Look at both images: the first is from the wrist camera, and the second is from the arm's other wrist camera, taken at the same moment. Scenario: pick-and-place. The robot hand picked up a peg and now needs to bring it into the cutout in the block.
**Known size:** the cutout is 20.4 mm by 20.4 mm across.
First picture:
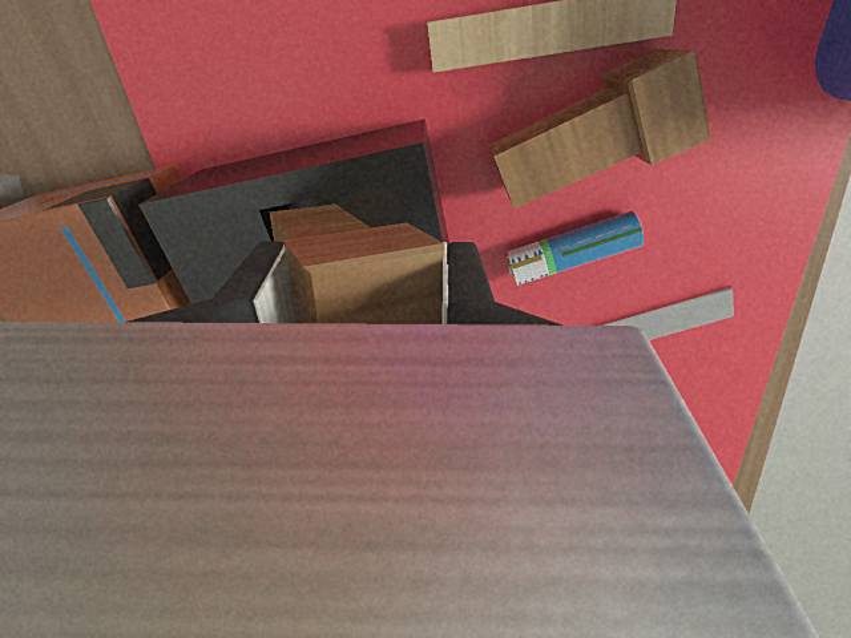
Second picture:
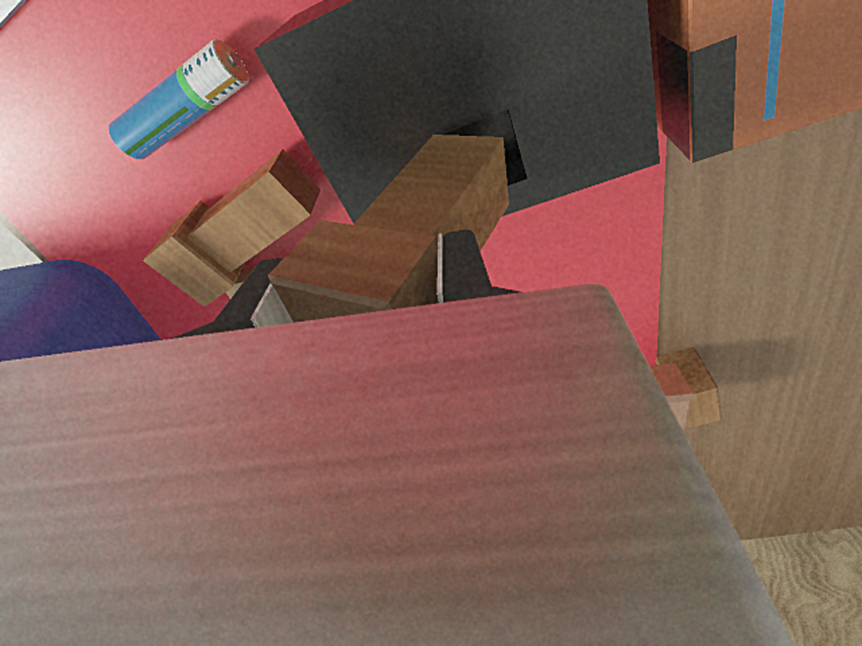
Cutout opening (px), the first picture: (301, 234)
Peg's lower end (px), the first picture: (307, 240)
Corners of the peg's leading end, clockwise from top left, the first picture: (269, 212), (335, 204), (342, 265), (280, 275)
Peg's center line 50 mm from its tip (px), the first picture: (362, 299)
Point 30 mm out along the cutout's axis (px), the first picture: (273, 277)
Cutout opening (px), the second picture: (482, 159)
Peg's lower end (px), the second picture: (472, 170)
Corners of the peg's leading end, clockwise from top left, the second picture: (433, 134), (503, 137), (509, 204), (446, 198)
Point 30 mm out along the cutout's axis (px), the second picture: (491, 213)
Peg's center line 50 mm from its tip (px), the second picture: (378, 296)
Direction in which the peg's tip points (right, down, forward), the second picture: [0.44, -0.71, 0.55]
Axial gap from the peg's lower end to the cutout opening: 5.3 mm
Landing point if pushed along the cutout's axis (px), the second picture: (471, 162)
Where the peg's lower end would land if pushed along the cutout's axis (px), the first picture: (311, 233)
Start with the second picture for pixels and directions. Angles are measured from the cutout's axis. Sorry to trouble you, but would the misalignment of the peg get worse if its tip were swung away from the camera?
No
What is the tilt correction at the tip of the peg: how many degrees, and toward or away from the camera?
4° away from the camera
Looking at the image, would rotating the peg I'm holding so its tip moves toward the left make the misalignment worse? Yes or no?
No
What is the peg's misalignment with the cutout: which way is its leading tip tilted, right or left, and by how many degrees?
Right, 27 degrees
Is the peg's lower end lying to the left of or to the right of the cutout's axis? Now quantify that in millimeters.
Left, 3.1 mm
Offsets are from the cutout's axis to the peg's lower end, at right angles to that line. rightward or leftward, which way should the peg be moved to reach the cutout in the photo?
rightward
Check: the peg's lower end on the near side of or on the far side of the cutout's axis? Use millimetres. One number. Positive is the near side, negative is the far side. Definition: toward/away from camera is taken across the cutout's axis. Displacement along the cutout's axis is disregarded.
-0.3
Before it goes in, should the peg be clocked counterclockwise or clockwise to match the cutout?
counterclockwise
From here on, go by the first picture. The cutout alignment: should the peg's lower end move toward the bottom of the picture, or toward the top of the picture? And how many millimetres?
Down, 0.4 mm
